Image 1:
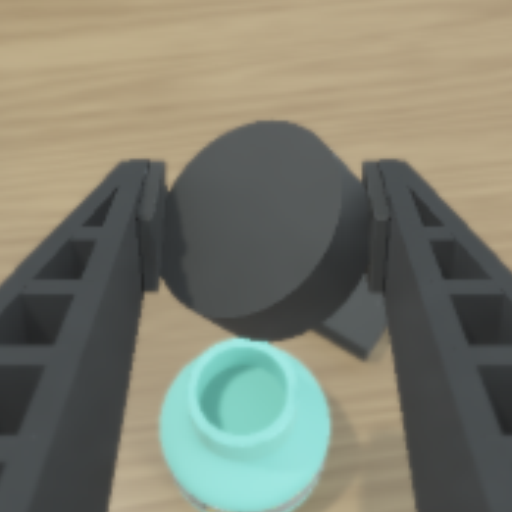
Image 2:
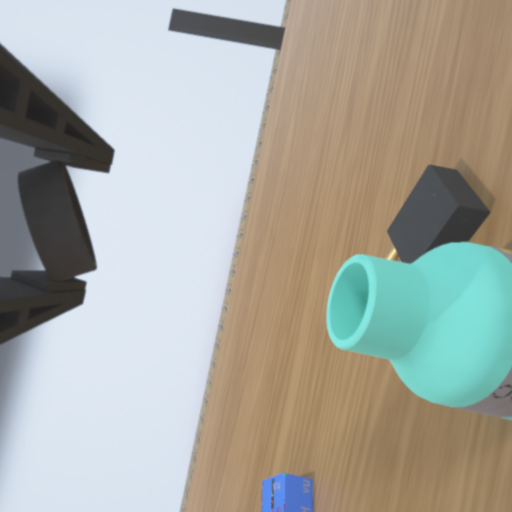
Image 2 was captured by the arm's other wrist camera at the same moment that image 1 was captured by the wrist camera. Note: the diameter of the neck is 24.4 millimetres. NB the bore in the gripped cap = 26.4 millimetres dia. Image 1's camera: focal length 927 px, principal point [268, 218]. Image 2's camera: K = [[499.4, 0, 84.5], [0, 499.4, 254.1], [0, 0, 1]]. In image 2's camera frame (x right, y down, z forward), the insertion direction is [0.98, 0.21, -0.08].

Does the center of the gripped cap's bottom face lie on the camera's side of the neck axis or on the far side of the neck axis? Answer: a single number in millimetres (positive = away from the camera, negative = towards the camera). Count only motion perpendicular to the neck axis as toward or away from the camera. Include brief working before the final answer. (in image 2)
Image 2: leading end at [79, 214], neck at [347, 300]
Image 1: leading end at [282, 245], neck at [242, 389]
Let g be the gap along the axis, d the offset away from image 2's camera, and s the offset downward in image 2
s ≈ -7.6 mm
In image 2 it looks 63.7 mm out along the axis: 0.92 g + 0.4 d + 0.01 s = 63.7
In image 1 it looks 20.5 mm out along the axis: 0.33 g + 0.95 d + 0.02 s = 20.5
Solving: g = 70.5 mm, d = -2.8 mm
Answer: -2.8
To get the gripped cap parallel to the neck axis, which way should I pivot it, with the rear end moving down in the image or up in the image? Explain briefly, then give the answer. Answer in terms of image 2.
Leading end at [79, 214]
10 mm back along its center line: [43, 226]
If it were straight, that would be at [42, 206]
The difference has a component of 19.0 px down in the image
At about 3.87 px/mm, that's 19.0 / 3.87 = 4.9 mm
Its rear end leans asin(4.9 / 10) = 29° that way, so its leading end points up in the image
Answer: up
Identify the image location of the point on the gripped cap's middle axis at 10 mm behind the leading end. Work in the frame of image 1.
[248, 218]
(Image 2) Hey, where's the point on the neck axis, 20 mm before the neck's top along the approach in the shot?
[268, 284]
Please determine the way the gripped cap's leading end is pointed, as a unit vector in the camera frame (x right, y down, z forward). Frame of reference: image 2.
[0.95, -0.30, -0.09]
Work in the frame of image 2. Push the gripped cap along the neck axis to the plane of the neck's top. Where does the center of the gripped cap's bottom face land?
[359, 272]
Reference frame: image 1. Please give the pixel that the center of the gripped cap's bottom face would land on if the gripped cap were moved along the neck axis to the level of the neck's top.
[278, 399]
